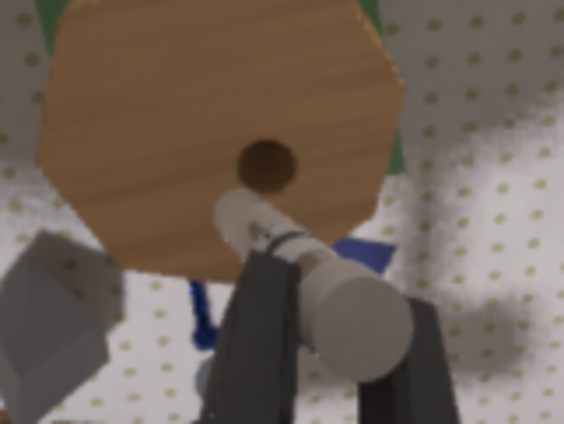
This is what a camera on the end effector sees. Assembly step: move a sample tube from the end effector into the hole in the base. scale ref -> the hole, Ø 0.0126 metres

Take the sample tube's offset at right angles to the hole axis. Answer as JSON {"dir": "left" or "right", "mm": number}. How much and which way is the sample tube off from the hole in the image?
{"dir": "left", "mm": 6.5}
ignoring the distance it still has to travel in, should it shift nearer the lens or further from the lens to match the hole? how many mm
nearer the lens, 4.4 mm
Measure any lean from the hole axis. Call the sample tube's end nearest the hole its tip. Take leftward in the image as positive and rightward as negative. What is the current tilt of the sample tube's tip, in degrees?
10°
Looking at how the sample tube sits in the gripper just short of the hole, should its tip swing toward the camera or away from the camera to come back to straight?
Its tip should swing 16° toward the camera.
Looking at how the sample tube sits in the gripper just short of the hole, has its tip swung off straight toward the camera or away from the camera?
Its tip has swung 16° away from the camera.
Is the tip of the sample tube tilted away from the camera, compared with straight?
Yes
